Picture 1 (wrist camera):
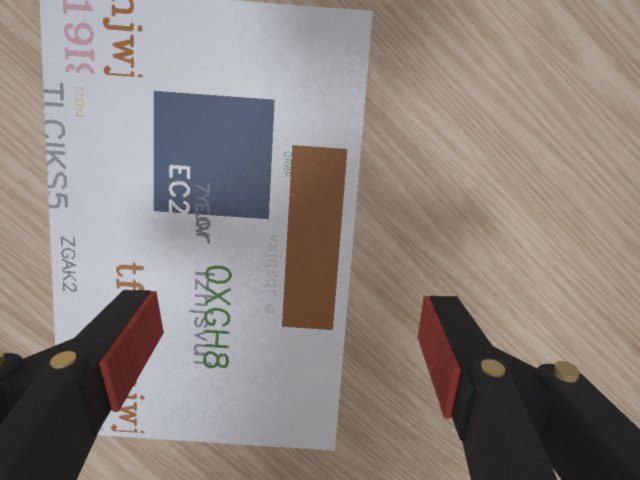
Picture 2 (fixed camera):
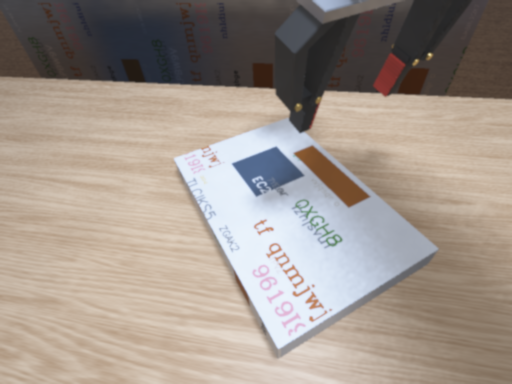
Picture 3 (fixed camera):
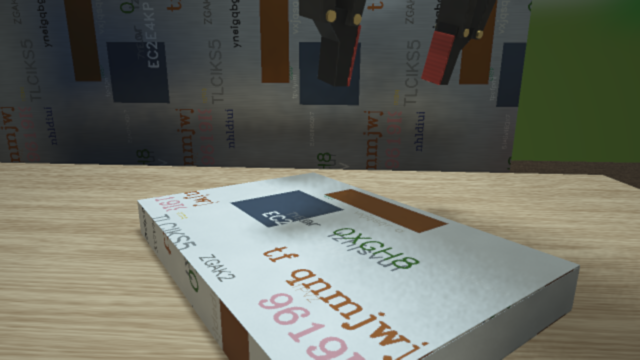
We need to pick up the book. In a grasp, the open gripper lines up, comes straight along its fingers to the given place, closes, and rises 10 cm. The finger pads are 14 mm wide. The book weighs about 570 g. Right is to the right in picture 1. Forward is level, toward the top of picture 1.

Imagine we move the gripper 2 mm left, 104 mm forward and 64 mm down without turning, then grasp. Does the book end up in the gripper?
No.

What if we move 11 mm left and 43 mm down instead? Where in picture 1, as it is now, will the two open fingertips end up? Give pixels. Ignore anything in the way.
(175, 273) and (364, 277)

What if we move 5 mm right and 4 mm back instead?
(179, 323) and (436, 328)
